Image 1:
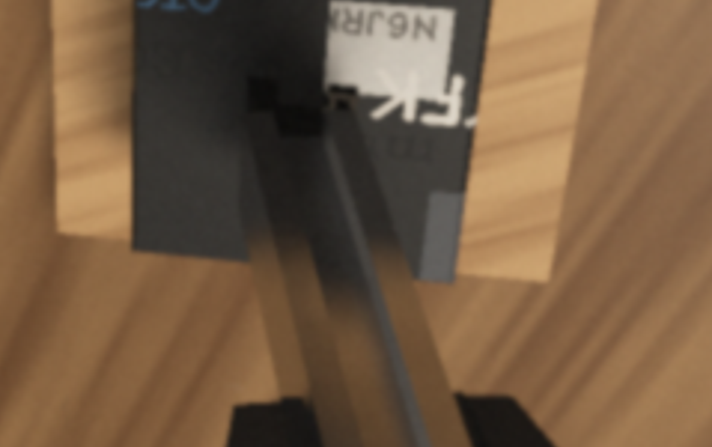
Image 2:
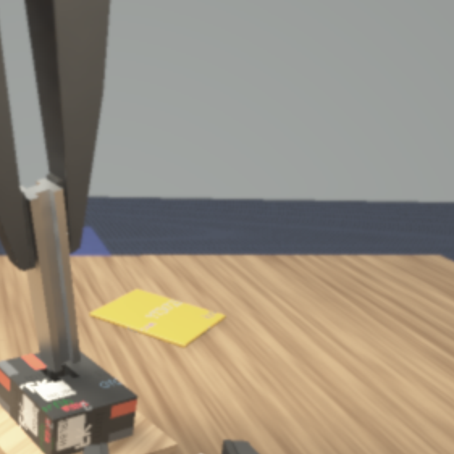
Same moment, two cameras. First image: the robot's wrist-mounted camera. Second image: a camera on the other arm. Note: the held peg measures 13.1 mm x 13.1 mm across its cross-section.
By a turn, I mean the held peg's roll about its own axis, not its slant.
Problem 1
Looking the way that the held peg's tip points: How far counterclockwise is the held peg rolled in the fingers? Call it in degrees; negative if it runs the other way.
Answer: 0
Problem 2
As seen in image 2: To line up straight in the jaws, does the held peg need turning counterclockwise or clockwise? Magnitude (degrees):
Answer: 0°
